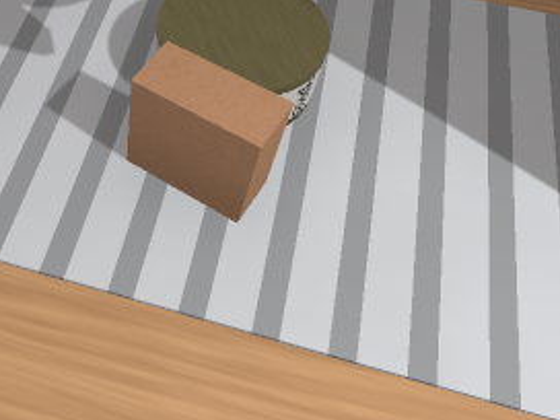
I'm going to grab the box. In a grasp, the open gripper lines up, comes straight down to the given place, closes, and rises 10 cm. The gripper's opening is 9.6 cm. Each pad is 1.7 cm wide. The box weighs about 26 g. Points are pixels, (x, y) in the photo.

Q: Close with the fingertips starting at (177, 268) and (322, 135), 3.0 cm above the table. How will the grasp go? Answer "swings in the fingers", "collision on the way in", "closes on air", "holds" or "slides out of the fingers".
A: holds
